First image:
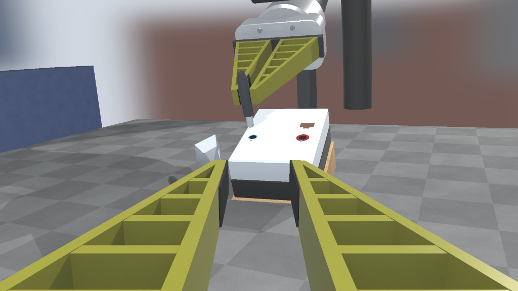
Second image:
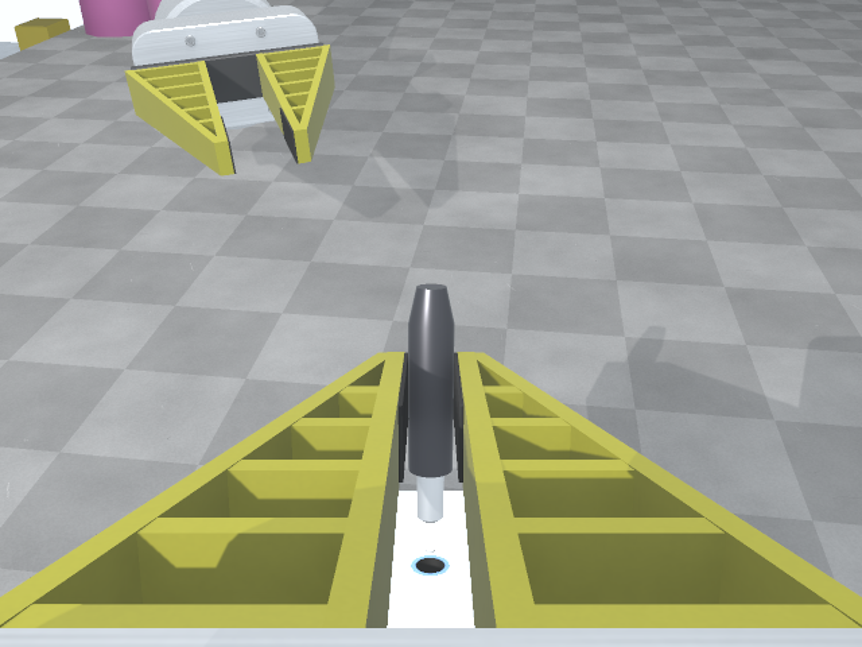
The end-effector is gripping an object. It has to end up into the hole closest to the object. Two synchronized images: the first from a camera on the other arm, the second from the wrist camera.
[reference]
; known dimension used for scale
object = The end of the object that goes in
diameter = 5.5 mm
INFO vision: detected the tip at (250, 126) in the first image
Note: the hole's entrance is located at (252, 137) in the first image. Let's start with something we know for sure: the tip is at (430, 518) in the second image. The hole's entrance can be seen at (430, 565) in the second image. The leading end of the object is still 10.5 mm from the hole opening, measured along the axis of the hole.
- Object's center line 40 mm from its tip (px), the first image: (242, 82)
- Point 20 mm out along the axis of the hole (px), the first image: (249, 116)
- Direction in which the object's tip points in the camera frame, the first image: [0.15, 0.85, 0.50]
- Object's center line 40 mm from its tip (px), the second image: (431, 327)
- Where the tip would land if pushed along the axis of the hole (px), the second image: (430, 564)
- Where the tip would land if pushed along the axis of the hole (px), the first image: (252, 137)
